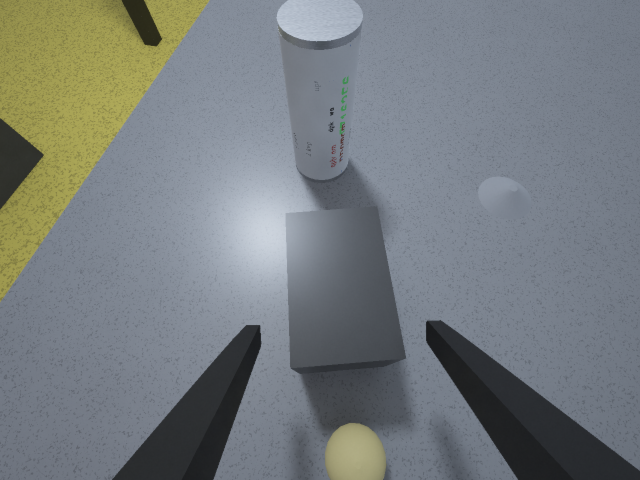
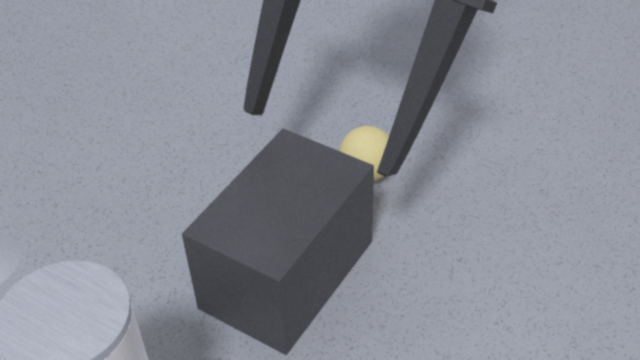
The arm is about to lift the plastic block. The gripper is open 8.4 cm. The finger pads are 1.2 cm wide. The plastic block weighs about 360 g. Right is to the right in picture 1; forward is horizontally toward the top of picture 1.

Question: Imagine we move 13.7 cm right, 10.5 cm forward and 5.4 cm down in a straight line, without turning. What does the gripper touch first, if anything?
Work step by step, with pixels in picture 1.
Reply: Path of the gripper's tip: (343, 332) to (503, 210)
Height above the table: 8.1 cm to 2.7 cm
After 4.0 cm, a finger hits the plastic block at (312, 303).
Answer: The plastic block
